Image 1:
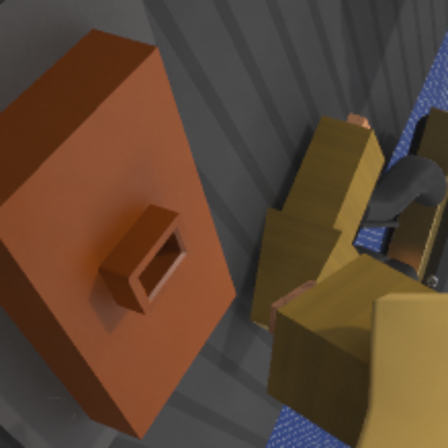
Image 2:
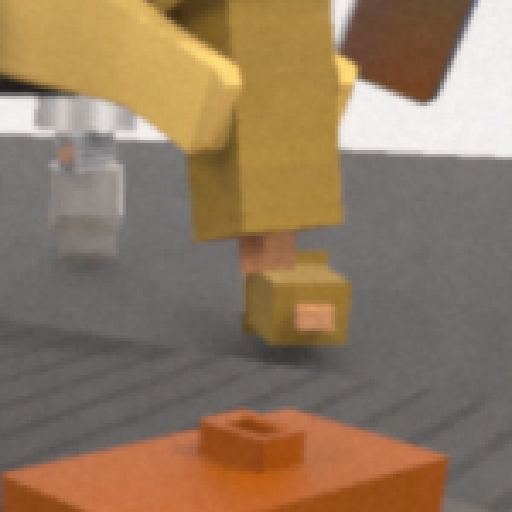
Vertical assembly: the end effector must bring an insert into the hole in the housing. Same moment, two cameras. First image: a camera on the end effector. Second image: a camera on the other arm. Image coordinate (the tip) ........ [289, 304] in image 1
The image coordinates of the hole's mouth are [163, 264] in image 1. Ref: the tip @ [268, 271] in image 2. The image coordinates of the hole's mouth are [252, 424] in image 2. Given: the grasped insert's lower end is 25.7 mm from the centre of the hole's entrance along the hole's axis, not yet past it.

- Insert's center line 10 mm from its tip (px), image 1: [335, 332]
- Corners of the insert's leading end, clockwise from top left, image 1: [271, 304], [309, 280], [305, 304], [268, 330]
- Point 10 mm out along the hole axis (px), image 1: [212, 281]
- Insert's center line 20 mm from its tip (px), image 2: [259, 141]
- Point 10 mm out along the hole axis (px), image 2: [256, 367]
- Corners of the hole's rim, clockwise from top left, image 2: [218, 420], [243, 415], [287, 428], [262, 434]
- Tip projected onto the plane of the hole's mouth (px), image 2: [258, 422]
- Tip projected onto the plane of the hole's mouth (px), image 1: [159, 259]
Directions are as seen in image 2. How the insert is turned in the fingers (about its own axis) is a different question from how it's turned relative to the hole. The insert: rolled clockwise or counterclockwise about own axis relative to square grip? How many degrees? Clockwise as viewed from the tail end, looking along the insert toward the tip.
25° clockwise
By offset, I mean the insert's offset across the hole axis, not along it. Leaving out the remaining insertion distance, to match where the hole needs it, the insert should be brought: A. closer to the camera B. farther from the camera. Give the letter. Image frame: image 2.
A
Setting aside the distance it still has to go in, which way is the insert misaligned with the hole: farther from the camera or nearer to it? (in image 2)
Farther
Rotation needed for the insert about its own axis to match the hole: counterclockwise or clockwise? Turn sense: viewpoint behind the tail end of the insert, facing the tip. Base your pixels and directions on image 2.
Counterclockwise
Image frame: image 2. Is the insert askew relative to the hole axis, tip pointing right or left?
Right
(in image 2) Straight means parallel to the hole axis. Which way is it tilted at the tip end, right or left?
right
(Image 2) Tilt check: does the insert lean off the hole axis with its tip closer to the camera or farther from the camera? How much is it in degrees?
9° closer
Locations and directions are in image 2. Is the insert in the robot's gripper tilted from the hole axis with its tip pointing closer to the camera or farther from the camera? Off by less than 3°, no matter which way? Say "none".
Closer
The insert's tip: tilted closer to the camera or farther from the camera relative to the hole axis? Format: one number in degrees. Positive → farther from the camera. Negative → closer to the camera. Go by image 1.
7
